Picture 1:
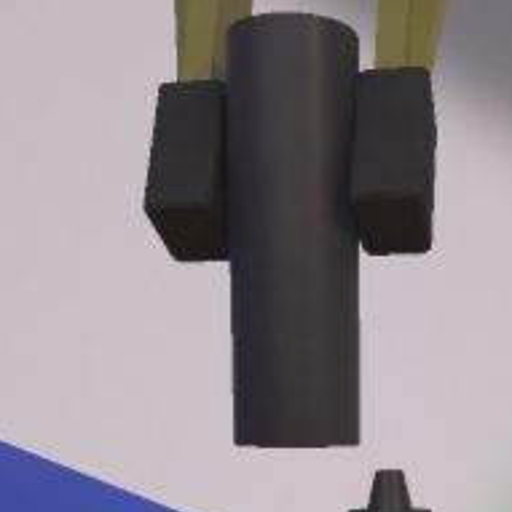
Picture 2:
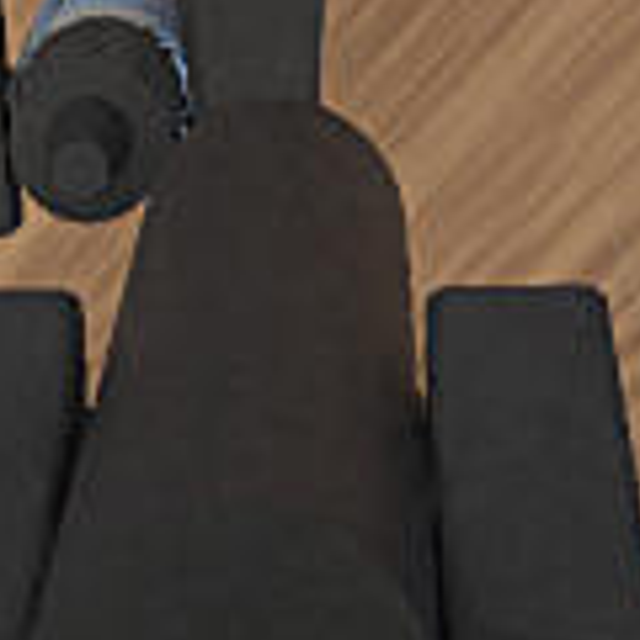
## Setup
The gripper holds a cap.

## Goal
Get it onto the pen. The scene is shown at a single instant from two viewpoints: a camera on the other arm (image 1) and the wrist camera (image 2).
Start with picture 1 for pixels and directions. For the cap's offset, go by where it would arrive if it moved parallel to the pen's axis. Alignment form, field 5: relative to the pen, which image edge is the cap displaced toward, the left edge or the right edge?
Left edge
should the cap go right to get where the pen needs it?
yes
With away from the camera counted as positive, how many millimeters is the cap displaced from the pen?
5 mm
